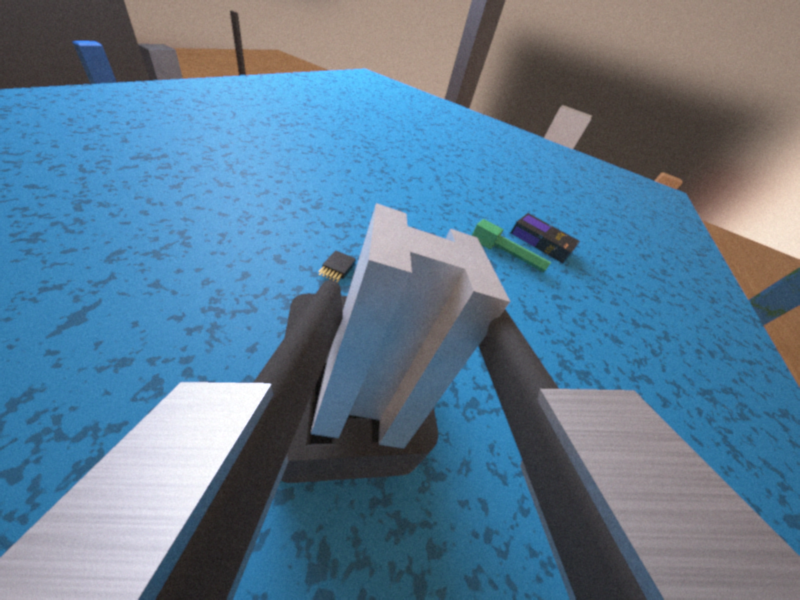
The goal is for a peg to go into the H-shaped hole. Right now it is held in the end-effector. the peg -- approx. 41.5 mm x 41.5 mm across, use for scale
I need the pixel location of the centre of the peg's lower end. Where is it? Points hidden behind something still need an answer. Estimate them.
(362, 399)
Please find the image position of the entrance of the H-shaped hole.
(353, 400)
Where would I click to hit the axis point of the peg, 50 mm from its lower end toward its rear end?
(396, 328)
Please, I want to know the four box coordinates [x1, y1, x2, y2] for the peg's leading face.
[311, 360, 403, 446]
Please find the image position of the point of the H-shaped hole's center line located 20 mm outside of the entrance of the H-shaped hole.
(358, 381)
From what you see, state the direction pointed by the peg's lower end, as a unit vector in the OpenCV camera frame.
[-0.34, 0.76, 0.56]
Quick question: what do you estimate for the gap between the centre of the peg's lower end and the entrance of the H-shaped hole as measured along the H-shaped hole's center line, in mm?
10.5 mm
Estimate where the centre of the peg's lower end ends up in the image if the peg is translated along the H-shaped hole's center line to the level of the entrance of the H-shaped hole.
(360, 408)
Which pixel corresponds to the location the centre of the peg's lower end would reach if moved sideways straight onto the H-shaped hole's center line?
(356, 390)
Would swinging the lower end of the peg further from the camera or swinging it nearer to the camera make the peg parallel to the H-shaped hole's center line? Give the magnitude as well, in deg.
Further, 10 degrees
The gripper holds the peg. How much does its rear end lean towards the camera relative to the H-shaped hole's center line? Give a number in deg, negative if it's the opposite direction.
-10
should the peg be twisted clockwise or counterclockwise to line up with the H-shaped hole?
counterclockwise
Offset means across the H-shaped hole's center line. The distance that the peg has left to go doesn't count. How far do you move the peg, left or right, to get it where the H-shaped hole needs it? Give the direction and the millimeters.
4.4 mm left
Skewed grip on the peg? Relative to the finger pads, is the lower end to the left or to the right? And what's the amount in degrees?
Left, 20 degrees
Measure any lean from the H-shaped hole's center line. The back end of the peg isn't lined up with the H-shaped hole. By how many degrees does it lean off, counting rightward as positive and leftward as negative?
+6°
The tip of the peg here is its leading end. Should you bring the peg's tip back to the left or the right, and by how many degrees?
The right, 6°
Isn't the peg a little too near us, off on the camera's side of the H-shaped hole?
Yes
